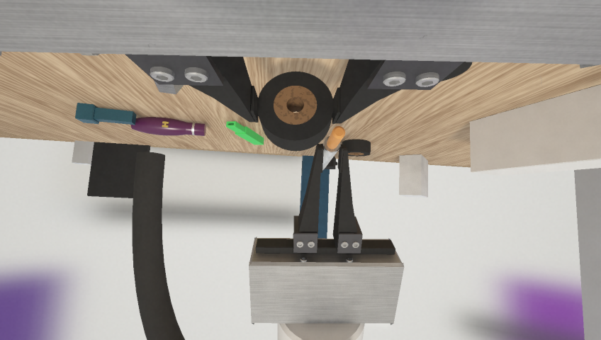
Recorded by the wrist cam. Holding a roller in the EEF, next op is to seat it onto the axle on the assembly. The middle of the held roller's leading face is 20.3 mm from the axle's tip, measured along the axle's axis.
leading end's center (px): (296, 118)
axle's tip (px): (339, 131)
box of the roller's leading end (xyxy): [261, 88, 330, 151]
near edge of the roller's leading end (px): (285, 150)
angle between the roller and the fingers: 10 deg
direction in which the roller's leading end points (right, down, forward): [0.01, 0.28, 0.96]
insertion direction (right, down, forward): [-0.03, 0.14, 0.99]
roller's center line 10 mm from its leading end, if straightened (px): (296, 112)
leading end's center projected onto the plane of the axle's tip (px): (295, 129)

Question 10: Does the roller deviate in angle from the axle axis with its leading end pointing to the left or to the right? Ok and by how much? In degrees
5 deg right

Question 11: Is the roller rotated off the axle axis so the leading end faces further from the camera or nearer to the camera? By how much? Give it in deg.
7 deg nearer

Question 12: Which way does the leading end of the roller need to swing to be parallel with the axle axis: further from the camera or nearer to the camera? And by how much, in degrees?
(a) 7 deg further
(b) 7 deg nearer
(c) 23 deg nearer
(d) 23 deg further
a
